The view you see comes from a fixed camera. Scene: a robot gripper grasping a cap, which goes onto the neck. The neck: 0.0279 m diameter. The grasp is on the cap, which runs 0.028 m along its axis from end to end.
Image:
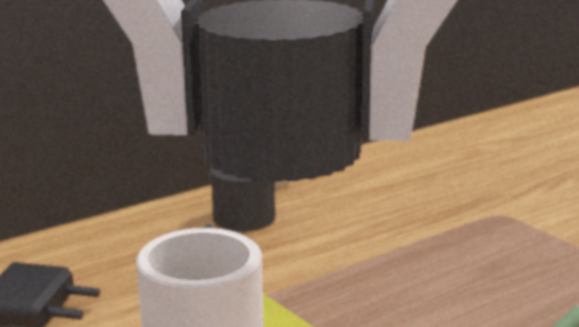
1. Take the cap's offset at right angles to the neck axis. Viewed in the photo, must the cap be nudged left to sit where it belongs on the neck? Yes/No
Yes

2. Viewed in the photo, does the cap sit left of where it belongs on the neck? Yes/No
No

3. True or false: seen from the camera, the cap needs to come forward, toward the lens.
False
